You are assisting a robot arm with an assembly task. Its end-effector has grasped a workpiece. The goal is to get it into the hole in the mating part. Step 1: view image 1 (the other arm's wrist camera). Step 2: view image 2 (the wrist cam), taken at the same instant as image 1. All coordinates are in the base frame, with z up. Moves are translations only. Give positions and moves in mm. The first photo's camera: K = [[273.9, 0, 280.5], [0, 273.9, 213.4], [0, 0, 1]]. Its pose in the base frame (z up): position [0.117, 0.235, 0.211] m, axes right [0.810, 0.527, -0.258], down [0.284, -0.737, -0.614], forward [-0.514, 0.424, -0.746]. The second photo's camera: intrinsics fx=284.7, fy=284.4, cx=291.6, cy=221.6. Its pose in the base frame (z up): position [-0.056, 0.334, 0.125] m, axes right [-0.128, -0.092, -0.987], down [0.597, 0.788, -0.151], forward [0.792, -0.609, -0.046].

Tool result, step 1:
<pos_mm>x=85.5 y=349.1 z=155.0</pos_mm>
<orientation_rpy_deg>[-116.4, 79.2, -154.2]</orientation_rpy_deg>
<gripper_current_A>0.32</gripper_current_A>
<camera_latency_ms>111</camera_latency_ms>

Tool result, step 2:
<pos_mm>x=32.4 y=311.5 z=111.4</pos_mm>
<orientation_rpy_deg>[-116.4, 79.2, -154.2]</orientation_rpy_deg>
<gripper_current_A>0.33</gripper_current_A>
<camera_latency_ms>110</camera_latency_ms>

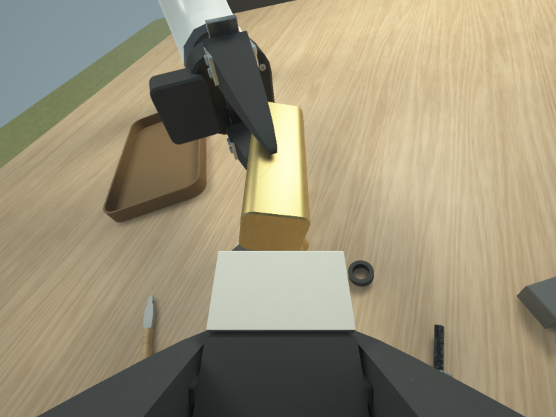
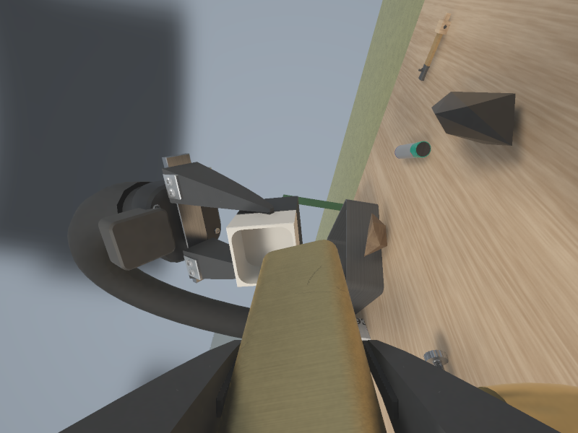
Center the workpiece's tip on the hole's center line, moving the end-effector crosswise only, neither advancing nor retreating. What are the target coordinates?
x=40.9 y=315.8 z=132.1
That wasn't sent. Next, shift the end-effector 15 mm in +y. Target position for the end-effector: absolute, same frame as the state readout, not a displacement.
x=32.4 y=326.5 z=111.4
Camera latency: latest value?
110 ms
